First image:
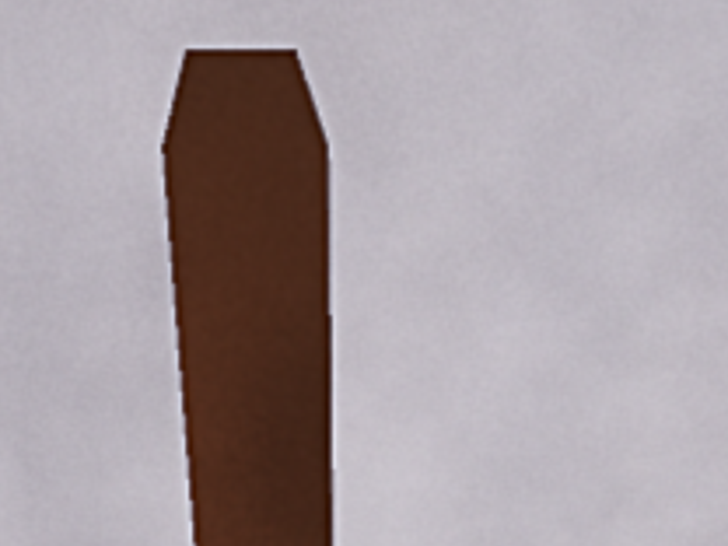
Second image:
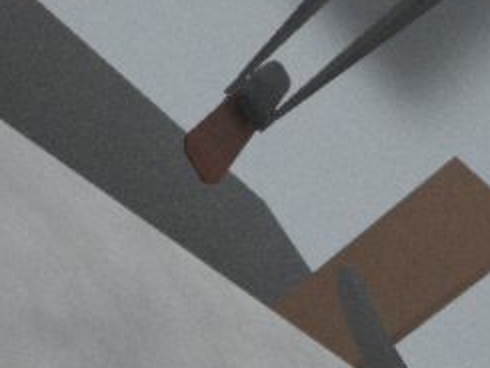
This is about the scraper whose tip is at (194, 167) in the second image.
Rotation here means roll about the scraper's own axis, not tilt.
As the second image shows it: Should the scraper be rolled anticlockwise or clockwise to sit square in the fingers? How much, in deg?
Anticlockwise, 12°
